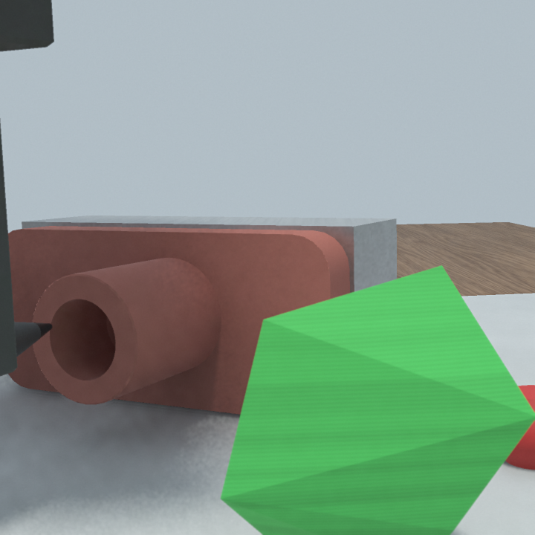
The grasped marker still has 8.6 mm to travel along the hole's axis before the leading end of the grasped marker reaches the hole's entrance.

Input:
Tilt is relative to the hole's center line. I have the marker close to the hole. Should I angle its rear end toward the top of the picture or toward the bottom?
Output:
Top
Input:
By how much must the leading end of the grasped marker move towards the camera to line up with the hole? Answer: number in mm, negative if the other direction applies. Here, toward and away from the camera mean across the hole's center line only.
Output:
1.4
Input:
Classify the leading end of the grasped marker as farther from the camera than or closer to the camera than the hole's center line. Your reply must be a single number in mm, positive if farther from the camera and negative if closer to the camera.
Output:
1.4
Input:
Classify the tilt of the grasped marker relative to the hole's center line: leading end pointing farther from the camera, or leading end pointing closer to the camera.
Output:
Farther
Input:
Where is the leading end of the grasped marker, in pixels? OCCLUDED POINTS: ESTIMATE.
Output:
(49, 326)
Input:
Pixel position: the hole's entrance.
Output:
(81, 339)
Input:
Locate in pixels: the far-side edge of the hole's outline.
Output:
(51, 347)
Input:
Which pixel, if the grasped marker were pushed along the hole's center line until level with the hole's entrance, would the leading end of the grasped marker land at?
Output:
(72, 320)
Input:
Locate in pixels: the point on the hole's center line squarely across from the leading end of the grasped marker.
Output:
(59, 346)
